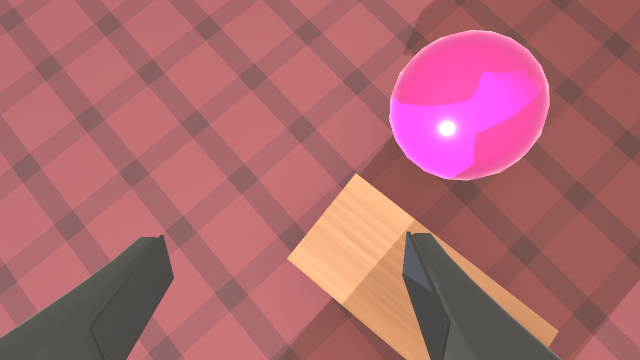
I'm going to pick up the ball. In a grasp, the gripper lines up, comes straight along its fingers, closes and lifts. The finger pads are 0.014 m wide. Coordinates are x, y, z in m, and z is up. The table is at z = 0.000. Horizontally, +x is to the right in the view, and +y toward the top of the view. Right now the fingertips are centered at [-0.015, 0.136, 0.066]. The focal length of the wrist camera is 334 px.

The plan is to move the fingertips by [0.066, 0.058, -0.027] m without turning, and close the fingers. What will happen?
It's held firmly, and lifts cleanly.

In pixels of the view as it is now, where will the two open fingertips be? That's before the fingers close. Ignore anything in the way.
[389, 98] and [556, 95]

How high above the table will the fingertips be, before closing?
0.039 m
